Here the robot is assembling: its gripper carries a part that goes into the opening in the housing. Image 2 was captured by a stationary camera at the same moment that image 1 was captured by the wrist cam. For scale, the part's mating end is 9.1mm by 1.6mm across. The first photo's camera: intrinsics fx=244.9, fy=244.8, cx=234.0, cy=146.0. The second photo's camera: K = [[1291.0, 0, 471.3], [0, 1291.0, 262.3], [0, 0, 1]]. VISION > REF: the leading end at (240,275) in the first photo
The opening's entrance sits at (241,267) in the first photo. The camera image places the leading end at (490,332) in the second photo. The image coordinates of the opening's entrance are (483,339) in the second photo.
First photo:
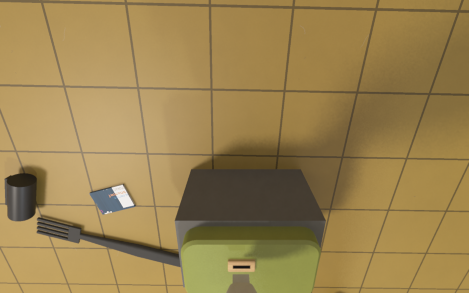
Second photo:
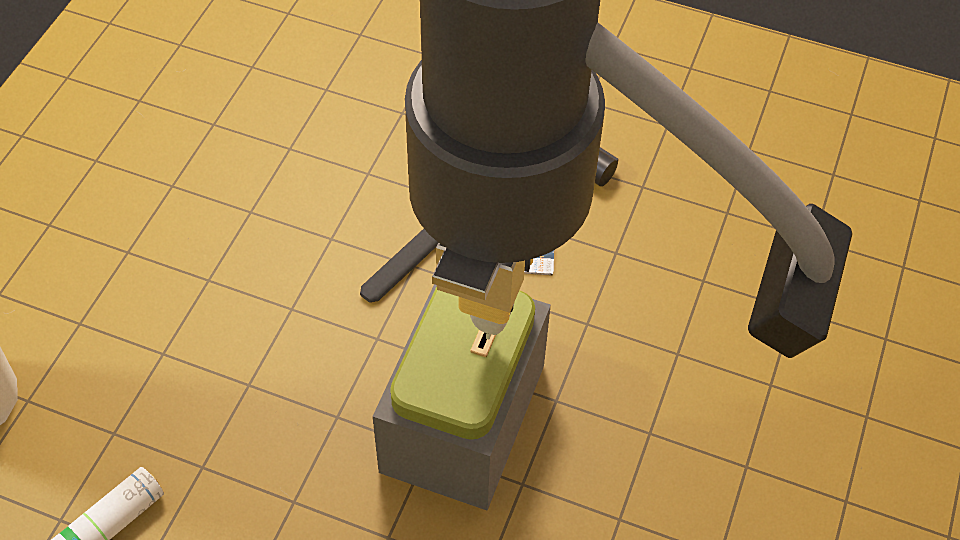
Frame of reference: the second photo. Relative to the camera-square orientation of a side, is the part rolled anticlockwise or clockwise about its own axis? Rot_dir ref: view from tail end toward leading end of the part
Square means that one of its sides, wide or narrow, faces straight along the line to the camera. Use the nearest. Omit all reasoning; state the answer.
clockwise
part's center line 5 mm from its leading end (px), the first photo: (241,283)
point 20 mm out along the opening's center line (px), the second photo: (484,317)
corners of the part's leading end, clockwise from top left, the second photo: (492,324), (495,325), (489,339), (486,338)
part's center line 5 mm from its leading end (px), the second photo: (491,326)
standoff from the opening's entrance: 7.7 mm
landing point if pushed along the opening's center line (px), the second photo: (490,340)
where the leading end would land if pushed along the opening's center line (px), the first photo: (240,263)
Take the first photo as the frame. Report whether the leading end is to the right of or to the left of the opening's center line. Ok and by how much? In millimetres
left, 0.6 mm
